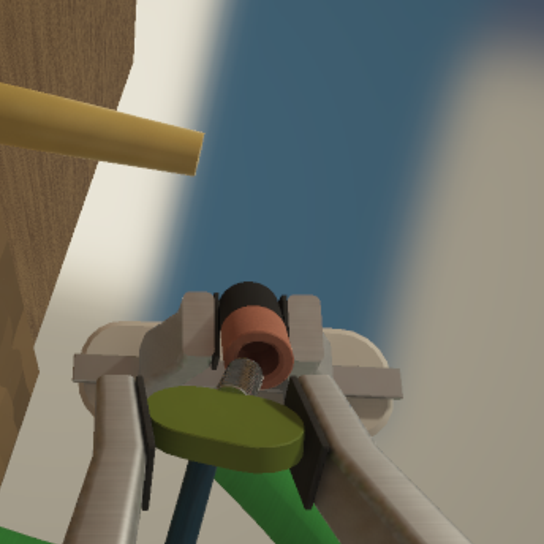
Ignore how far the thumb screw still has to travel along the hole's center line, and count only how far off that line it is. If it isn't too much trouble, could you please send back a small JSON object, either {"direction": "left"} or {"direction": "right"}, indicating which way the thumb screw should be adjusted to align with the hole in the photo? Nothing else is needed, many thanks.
{"direction": "right"}
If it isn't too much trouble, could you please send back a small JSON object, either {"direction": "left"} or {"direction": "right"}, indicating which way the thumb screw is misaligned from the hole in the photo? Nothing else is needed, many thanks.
{"direction": "left"}
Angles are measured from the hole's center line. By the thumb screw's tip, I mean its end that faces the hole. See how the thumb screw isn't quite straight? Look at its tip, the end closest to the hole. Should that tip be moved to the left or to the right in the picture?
Left
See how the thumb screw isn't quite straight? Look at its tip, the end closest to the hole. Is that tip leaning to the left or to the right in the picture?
Right
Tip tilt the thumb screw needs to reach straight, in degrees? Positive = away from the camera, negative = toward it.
-12°
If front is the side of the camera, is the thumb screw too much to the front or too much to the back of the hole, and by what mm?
Too much to the back, 2.6 mm.
